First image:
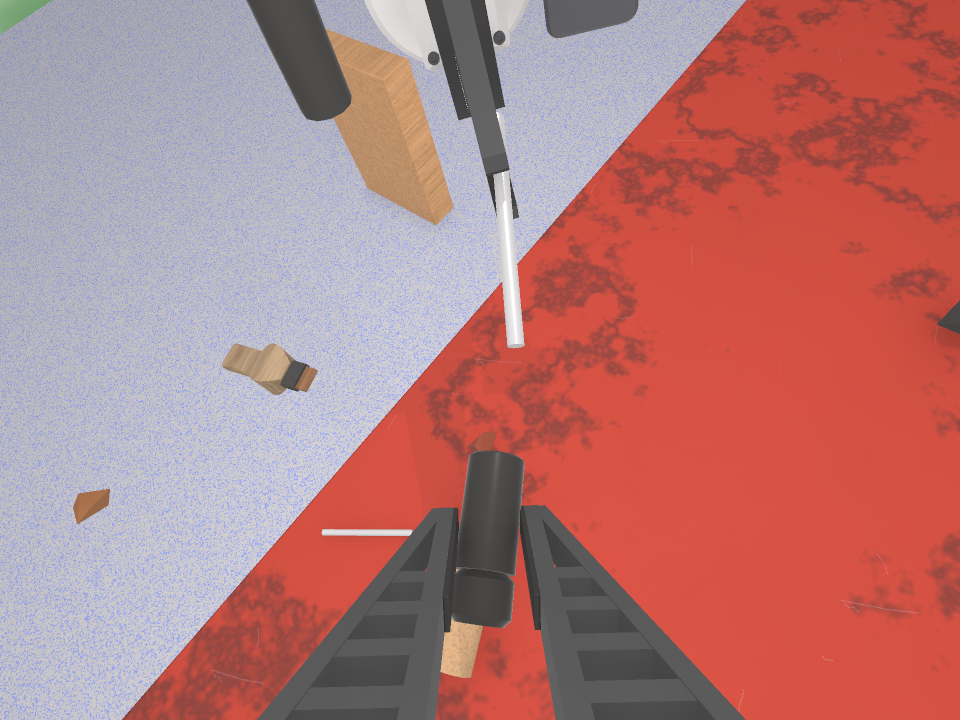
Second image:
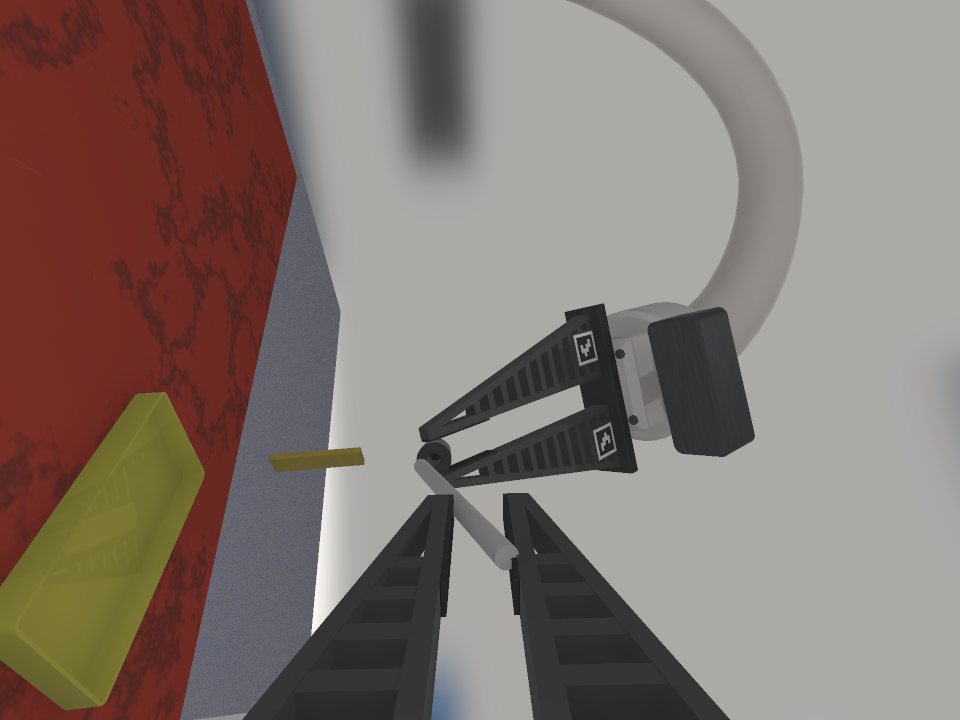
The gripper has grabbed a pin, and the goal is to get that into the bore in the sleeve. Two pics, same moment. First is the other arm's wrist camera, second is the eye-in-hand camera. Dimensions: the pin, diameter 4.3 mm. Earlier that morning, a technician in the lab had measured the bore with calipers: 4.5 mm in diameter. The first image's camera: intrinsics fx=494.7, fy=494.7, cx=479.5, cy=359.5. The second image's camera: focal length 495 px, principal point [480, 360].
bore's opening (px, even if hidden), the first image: [496, 458]
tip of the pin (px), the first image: [515, 346]
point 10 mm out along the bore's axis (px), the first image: [501, 415]
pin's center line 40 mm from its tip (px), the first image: [503, 203]
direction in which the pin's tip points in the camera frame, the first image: [0.07, 0.97, -0.23]
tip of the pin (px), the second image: [421, 466]
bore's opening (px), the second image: [433, 460]
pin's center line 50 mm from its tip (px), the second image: [474, 523]
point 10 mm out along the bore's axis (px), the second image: [433, 462]
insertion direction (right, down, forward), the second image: [-0.06, 0.11, 0.99]
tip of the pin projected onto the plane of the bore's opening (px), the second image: [425, 457]
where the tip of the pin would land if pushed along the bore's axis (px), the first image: [503, 462]
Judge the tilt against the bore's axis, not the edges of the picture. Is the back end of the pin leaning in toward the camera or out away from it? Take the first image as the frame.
toward
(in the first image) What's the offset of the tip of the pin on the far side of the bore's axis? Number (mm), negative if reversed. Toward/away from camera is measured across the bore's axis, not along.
3
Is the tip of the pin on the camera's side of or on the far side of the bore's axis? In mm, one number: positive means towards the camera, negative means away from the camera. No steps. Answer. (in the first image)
-3
